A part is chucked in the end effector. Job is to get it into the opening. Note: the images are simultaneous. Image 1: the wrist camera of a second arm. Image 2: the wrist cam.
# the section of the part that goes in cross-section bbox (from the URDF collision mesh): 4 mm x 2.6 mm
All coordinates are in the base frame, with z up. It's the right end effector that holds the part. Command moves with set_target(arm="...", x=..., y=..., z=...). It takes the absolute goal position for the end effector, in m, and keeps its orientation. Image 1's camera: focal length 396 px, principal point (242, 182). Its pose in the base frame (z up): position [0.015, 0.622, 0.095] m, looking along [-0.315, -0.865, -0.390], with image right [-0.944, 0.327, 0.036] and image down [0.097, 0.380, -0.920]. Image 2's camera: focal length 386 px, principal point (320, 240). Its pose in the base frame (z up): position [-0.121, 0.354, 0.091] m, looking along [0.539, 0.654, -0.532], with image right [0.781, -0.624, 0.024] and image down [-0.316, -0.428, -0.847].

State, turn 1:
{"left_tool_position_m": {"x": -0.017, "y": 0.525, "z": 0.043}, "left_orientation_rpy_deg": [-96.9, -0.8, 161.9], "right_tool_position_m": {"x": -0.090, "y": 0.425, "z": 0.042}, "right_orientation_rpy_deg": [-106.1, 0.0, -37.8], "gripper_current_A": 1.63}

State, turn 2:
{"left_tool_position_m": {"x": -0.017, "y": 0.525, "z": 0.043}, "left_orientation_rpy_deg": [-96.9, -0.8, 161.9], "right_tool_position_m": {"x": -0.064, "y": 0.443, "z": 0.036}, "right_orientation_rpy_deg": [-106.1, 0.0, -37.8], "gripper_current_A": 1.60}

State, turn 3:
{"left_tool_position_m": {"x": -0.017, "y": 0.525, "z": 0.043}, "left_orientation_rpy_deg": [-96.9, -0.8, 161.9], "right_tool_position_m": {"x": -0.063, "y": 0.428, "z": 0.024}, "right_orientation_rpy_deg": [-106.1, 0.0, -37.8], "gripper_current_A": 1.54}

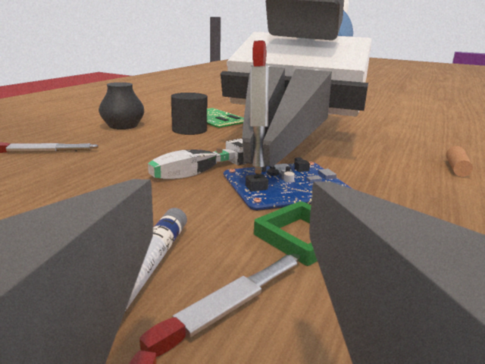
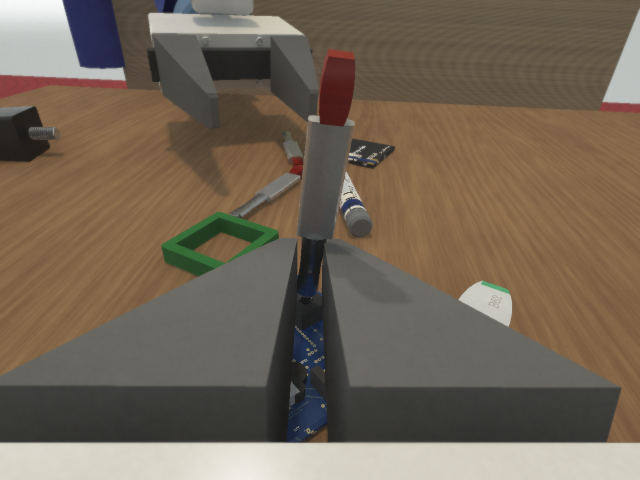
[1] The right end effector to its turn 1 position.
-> set_target(arm="right", x=-0.090, y=0.425, z=0.042)

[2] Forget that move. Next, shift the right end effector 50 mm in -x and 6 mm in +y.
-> set_target(arm="right", x=-0.113, y=0.434, z=0.024)
